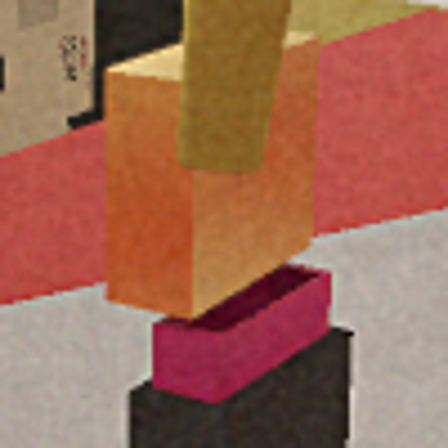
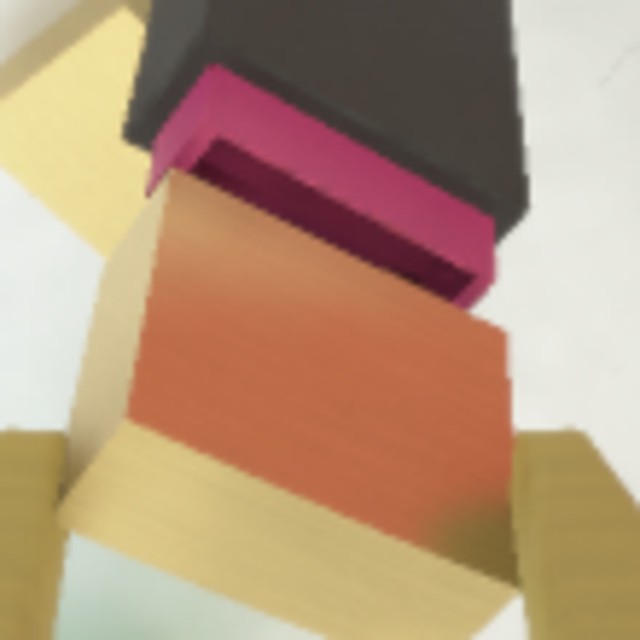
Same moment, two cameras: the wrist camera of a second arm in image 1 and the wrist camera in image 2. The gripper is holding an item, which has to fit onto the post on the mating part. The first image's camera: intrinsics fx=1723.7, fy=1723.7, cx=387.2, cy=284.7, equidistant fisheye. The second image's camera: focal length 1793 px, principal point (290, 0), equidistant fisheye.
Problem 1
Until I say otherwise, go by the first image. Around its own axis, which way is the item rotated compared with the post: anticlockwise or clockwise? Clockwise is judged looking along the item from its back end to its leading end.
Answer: Anticlockwise
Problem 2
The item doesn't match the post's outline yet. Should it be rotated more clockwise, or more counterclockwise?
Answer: It should be rotated more clockwise.
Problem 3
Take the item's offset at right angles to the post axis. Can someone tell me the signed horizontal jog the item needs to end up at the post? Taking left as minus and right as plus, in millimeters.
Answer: +4.8 mm
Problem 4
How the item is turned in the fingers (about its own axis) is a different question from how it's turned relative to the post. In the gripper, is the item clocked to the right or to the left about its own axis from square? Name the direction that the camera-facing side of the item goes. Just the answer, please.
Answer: Left
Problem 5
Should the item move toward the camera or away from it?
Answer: toward
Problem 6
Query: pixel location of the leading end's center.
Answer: (213, 273)
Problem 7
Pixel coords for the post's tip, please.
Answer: (246, 296)
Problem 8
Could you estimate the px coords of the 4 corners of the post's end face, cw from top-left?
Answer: (153, 323), (271, 258), (331, 271), (217, 338)
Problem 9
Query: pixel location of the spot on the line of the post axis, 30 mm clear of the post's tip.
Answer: (250, 96)
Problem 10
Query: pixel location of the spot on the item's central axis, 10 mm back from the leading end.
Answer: (214, 208)
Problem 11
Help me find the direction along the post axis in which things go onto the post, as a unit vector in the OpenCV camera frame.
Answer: [-0.05, 0.94, 0.34]
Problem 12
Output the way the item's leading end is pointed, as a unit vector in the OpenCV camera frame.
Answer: [-0.05, 0.94, 0.34]
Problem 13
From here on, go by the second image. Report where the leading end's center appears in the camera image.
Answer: (306, 298)
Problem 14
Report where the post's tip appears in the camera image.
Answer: (323, 240)
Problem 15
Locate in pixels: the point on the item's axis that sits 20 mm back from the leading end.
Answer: (295, 446)
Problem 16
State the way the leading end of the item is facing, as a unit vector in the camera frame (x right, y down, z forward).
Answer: [0.05, -0.51, 0.86]
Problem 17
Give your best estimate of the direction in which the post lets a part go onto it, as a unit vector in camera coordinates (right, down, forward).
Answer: [0.05, -0.51, 0.86]
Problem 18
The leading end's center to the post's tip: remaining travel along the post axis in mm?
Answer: 2.9 mm
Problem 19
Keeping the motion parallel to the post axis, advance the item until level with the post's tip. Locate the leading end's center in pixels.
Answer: (307, 278)
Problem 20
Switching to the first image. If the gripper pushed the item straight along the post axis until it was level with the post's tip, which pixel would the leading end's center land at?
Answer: (213, 292)
